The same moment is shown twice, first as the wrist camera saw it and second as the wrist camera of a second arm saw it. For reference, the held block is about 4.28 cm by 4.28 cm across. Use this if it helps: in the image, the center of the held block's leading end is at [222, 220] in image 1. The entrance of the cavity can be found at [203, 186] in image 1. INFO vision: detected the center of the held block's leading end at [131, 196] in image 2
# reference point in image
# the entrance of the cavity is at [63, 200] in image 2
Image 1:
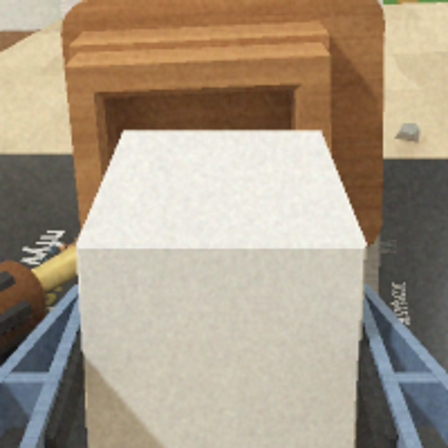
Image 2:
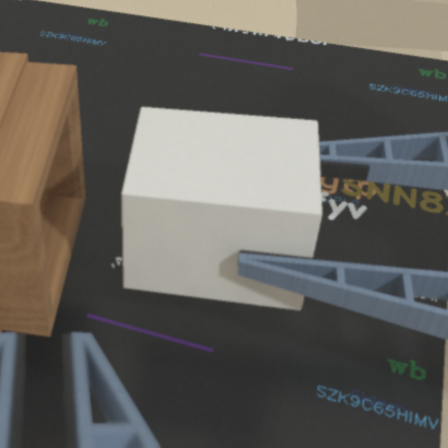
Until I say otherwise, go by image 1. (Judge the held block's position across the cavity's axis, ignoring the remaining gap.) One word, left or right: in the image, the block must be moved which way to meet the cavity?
left
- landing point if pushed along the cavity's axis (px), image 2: [65, 189]
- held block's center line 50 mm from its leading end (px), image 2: [287, 212]
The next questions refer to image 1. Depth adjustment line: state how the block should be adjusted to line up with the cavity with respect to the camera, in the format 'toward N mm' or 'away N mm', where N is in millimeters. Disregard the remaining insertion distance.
away 0.8 mm
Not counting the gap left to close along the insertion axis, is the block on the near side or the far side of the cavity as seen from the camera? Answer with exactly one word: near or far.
near
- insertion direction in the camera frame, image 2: [-0.97, -0.09, 0.22]
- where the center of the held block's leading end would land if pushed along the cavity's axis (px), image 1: [222, 183]
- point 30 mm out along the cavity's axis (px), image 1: [200, 237]
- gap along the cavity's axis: 22.5 mm
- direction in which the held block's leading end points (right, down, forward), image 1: [0.00, -0.28, 0.96]
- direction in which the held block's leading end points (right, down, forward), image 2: [-0.97, -0.09, 0.22]
